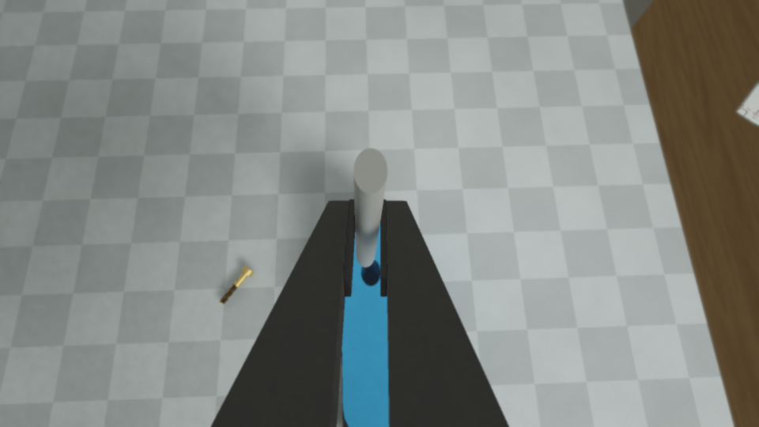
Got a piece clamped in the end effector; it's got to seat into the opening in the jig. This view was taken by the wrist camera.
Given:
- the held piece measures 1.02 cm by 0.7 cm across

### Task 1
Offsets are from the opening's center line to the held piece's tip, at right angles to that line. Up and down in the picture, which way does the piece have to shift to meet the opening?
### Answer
Down
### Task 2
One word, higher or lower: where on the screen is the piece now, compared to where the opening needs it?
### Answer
higher
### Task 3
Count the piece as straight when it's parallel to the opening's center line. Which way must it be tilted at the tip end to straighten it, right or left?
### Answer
right
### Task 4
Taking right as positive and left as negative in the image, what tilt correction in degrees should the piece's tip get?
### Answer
1.7°
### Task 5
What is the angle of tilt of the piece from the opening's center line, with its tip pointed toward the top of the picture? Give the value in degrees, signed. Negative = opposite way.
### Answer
-1.1
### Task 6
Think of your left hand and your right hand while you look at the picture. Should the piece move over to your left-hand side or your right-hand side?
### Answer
It should move over to the right-hand side.
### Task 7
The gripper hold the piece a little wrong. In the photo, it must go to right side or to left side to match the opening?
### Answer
Right side
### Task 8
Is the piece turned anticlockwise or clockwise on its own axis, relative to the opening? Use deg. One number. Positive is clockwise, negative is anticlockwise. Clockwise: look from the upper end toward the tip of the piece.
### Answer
2.4
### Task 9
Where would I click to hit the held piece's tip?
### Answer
(365,253)
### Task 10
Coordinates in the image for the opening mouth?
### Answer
(370,271)
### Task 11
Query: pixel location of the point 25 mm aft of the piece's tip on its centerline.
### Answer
(366,233)
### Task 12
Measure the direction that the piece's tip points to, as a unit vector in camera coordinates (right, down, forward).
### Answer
[-0.05, 0.33, 0.94]
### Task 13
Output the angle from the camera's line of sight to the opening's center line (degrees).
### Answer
10.4
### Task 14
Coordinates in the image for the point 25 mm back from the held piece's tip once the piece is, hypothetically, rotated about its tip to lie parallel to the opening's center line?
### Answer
(364,234)
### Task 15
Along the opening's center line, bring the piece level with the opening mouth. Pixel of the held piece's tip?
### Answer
(366,263)
